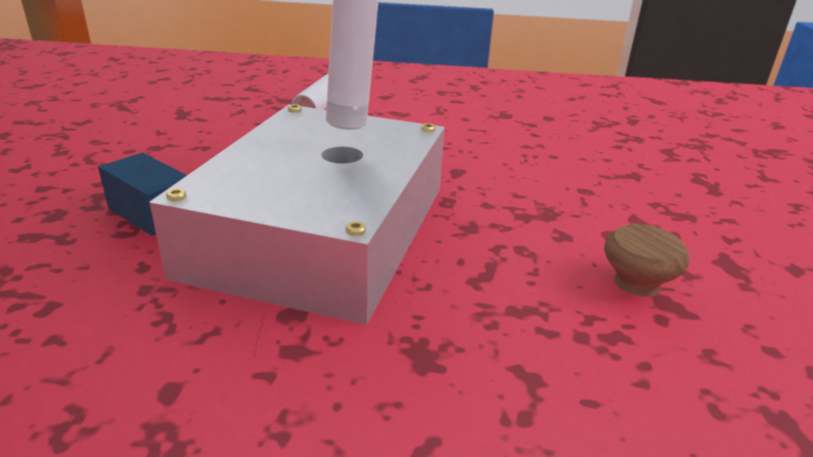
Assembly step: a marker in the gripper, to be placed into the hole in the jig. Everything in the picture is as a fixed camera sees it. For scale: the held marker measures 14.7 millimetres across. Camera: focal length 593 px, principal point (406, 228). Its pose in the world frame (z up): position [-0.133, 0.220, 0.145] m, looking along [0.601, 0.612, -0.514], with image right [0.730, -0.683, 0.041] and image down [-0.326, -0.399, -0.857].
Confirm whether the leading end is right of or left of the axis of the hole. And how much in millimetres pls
right, 1.5 mm
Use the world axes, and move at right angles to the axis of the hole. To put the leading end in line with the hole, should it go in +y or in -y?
-y
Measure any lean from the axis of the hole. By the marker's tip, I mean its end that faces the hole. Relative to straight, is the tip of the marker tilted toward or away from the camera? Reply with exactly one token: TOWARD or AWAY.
TOWARD
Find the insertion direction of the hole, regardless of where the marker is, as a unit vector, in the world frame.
[0.00, 0.00, -1.00]
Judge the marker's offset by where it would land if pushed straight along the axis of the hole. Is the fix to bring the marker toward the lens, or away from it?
Toward the lens, 5.0 mm.
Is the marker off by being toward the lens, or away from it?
Away from the lens, 5.0 mm.
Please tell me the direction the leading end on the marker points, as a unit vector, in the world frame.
[-0.10, 0.01, -0.99]
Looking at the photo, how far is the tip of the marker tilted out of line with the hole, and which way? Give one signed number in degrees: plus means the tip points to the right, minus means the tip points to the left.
-5°
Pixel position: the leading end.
(346, 123)
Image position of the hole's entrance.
(342, 154)
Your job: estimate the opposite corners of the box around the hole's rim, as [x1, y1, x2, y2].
[321, 146, 363, 163]
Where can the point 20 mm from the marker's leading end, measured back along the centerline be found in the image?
(350, 67)
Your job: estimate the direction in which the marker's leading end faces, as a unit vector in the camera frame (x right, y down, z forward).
[-0.12, 0.88, 0.45]
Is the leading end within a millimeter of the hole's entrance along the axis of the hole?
no
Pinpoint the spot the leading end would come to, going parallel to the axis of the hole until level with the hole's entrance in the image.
(346, 149)
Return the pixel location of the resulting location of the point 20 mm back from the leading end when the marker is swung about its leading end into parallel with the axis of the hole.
(345, 68)
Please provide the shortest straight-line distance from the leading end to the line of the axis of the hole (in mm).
5.2 mm
